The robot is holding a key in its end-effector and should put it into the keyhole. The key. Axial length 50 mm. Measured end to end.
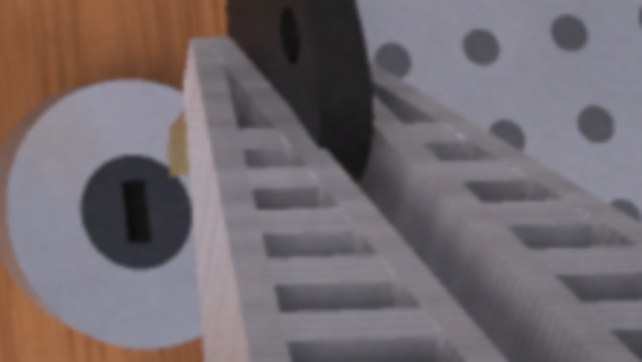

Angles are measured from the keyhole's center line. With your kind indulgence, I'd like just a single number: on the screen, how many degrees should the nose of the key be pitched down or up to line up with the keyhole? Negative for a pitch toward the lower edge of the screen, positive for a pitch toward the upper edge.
+11.3°
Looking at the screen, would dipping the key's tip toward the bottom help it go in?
No
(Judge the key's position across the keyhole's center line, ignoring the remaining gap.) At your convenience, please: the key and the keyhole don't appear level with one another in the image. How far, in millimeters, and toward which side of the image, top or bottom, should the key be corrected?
Toward the bottom, 5 mm
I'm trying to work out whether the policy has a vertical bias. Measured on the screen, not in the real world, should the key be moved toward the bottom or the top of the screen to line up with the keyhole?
Bottom
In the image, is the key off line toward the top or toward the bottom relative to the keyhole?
Toward the top
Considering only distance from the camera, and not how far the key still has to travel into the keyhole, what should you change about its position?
Move it farther from the camera
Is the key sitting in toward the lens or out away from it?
in
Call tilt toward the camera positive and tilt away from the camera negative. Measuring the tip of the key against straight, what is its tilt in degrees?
-8.2°
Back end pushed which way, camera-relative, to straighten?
Away from the camera.
